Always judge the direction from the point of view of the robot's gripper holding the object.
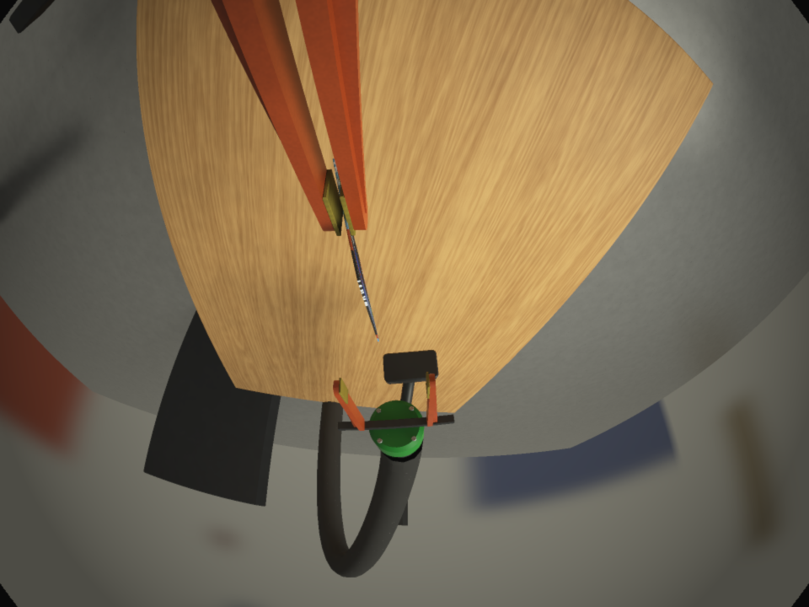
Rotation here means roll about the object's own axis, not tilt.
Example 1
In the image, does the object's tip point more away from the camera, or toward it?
Away
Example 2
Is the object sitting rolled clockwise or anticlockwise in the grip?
Anticlockwise
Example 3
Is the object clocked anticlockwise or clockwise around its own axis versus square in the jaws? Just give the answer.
Anticlockwise
